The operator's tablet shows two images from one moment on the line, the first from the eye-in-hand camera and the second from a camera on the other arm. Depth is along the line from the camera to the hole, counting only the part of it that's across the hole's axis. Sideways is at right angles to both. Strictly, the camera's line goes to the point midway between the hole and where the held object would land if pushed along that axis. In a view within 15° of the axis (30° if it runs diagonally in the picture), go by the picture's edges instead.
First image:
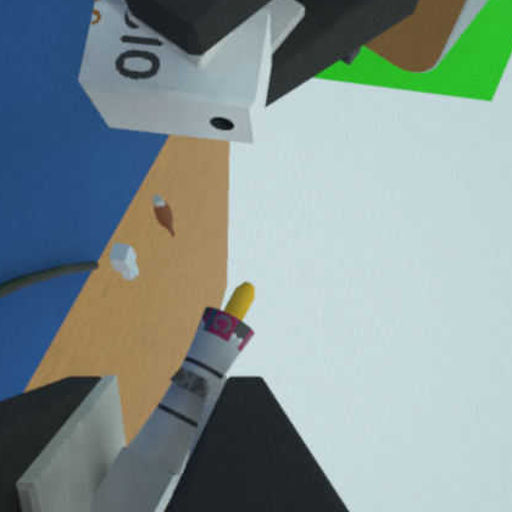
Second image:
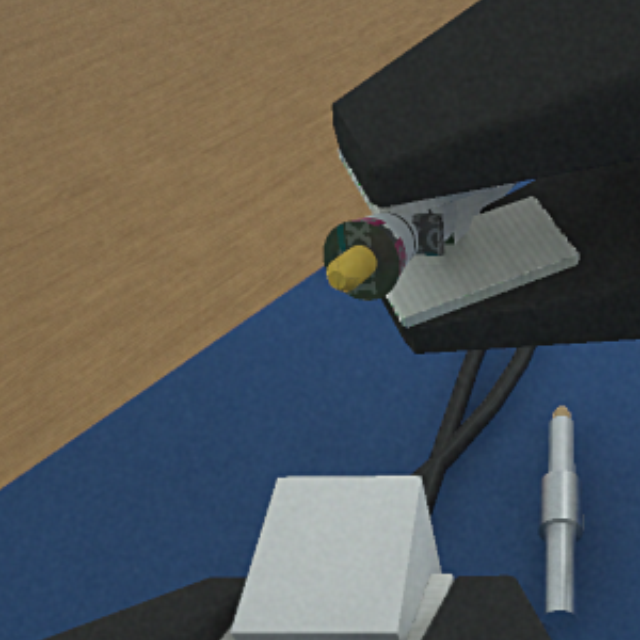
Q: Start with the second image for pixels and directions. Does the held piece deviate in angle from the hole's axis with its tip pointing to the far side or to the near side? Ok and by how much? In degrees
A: near side, 14°

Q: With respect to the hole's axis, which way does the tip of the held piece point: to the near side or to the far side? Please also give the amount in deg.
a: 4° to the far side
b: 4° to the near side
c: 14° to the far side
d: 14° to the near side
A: d

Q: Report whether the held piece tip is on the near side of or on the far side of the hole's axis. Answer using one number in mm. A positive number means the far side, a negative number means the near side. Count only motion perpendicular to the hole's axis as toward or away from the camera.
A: -5.3

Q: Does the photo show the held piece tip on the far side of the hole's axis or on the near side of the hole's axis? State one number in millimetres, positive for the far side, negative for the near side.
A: -5.3

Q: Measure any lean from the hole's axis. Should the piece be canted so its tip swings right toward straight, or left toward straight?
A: Right

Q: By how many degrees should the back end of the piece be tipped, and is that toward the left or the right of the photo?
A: 15°, toward the left.

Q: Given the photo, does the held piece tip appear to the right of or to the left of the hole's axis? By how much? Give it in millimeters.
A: left, 7.8 mm

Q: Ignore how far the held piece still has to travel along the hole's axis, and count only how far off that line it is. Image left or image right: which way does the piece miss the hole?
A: Image left

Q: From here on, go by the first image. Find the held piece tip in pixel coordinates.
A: [249, 284]

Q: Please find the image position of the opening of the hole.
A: [222, 123]

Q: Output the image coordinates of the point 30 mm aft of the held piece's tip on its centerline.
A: [157, 453]

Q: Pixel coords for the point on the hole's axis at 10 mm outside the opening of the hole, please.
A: [212, 181]

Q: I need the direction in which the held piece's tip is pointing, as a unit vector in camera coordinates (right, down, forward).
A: [0.45, -0.86, 0.26]

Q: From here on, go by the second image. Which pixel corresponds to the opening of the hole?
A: [363, 511]

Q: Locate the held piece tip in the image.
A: [336, 280]

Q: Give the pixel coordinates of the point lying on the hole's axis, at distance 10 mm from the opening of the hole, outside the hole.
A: [379, 433]

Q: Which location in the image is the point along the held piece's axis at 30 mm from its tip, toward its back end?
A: [423, 214]

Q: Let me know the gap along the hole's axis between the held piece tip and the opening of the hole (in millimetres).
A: 24.7 mm

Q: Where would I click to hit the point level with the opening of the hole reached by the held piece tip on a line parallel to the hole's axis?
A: [283, 453]

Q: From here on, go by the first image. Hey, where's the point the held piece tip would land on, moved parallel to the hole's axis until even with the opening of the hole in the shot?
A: [270, 145]
